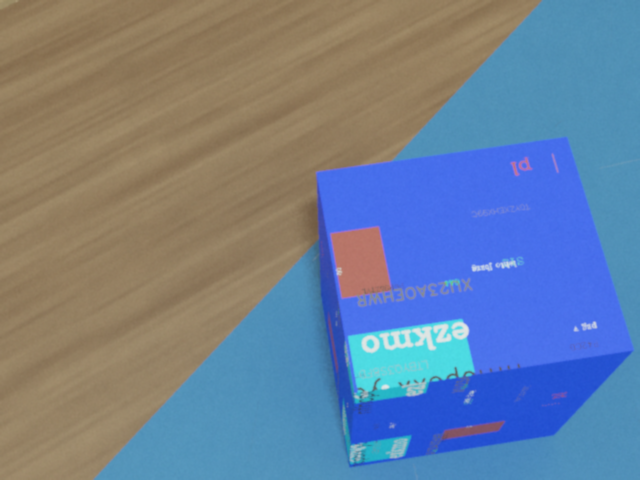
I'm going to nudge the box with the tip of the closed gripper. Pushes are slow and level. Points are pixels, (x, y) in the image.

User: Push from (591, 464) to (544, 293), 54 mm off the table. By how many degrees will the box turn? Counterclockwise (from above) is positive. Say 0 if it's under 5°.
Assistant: 40
